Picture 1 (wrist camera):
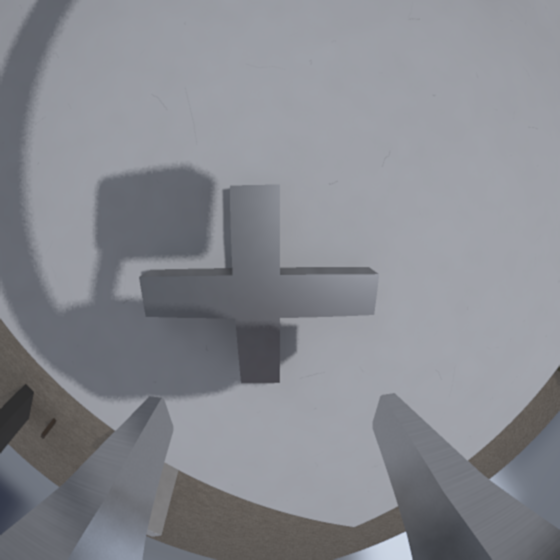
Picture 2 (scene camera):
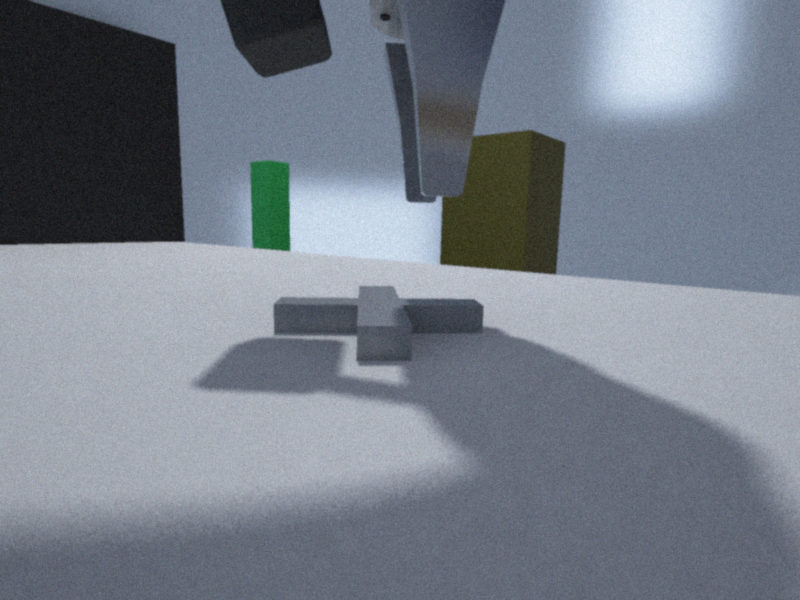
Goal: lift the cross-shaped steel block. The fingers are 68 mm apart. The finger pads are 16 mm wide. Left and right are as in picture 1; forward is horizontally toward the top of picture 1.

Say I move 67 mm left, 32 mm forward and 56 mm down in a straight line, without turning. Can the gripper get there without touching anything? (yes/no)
no
